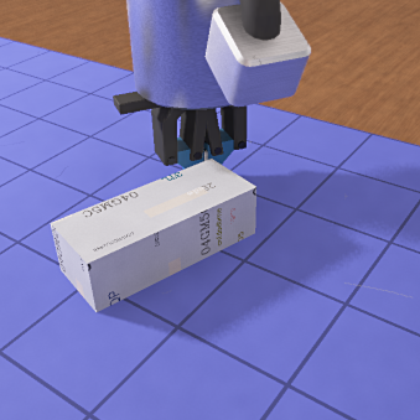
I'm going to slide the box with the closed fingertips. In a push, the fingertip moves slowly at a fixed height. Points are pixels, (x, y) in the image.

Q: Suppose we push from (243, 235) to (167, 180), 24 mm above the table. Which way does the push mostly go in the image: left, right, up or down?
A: left

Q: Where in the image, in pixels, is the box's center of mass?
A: (159, 228)

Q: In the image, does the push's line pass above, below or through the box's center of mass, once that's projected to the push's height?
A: Above it

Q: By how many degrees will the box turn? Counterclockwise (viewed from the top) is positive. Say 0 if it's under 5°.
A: 50
